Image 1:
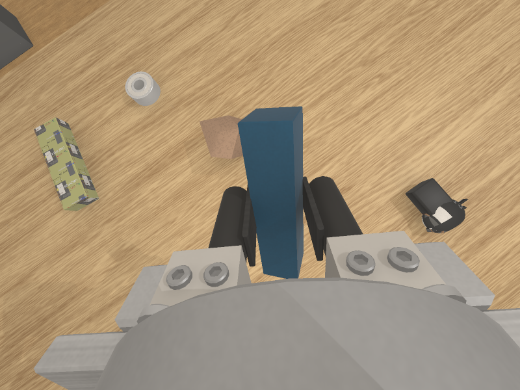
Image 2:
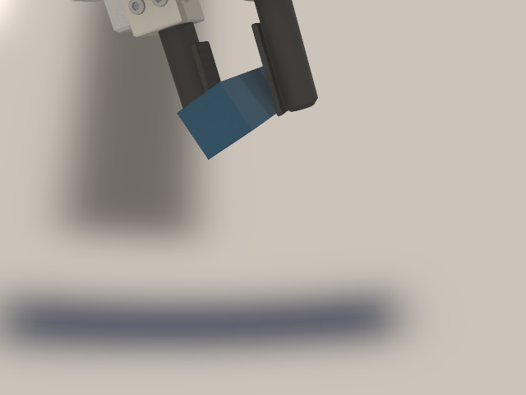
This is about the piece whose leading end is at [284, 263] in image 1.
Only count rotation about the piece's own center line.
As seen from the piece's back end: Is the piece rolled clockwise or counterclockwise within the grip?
clockwise
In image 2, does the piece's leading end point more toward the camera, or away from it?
toward
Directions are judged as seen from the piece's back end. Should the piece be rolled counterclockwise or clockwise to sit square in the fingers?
counterclockwise
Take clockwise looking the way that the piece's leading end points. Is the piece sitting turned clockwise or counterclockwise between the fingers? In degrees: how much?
clockwise, 18°
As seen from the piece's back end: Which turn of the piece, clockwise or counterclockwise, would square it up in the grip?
counterclockwise
